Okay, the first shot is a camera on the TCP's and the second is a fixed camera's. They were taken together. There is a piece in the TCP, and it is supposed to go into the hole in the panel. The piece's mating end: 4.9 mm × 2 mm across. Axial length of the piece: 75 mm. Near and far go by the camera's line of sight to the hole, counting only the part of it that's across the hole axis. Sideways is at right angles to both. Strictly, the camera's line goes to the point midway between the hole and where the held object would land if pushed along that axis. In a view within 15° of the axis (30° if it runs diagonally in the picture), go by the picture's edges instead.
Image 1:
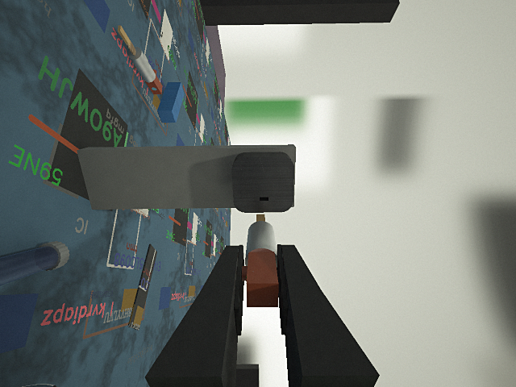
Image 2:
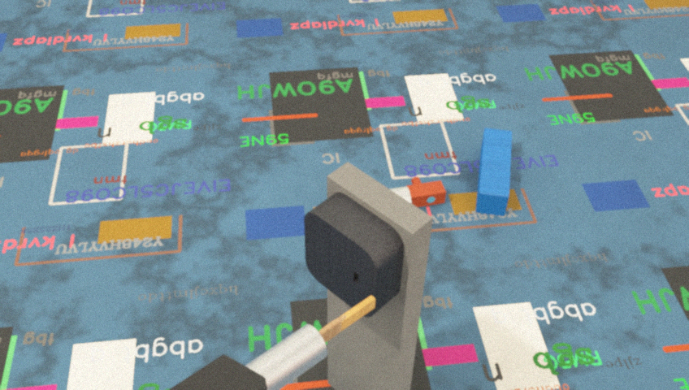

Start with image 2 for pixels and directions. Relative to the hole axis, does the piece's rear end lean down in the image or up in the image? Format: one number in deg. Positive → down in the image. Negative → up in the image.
-5

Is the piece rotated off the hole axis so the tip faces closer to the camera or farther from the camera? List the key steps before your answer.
Tip at (373, 301)
30 mm back along its center line: (302, 350)
If it were straight, that would be at (308, 355)
The difference has a component of 1.7 px farther from the camera
At about 1.21 px/mm, that's 1.7 / 1.21 = 1.4 mm
Its rear end leans asin(1.4 / 30) = 3° that way, so its tip points closer to the camera
=> Closer

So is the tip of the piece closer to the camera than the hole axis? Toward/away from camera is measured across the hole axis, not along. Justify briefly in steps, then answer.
Image 2: tip at (373, 301), hole at (356, 277)
Image 1: tip at (260, 215), hole at (264, 198)
Let g be the gap along the axis, d the offset away from image 2's camera, and s the offset downward in image 2
s ≈ 9.7 mm
In image 2 it looks 0.4 mm out along the axis: 0.88 g + 0.47 d - 0.01 s = 0.4
In image 1 it looks -2.6 mm across the axis (right is positive): -0.86 d - 0.5 s = -2.6
Solving: g = 2.0 mm, d = -2.6 mm
=> Yes
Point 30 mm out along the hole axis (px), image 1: (265, 221)
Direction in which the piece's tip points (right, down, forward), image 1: [0.00, -0.25, 0.97]
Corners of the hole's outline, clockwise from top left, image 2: (353, 271), (358, 274), (358, 284), (353, 280)
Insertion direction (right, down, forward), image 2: [0.69, -0.50, 0.52]
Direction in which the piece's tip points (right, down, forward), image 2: [0.76, -0.45, 0.47]
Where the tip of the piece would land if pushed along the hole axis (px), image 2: (377, 297)
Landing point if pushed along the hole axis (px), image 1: (260, 214)
